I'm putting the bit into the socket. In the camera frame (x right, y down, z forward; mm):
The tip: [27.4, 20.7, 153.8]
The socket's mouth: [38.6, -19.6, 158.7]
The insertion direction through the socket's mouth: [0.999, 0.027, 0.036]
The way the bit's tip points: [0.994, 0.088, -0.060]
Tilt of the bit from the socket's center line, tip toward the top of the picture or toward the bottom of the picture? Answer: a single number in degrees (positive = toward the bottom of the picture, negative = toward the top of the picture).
+3
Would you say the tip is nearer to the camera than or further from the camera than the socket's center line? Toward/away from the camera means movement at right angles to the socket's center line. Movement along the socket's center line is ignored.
Nearer
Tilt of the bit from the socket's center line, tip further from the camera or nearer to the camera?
Nearer
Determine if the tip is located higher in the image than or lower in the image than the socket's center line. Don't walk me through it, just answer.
Lower
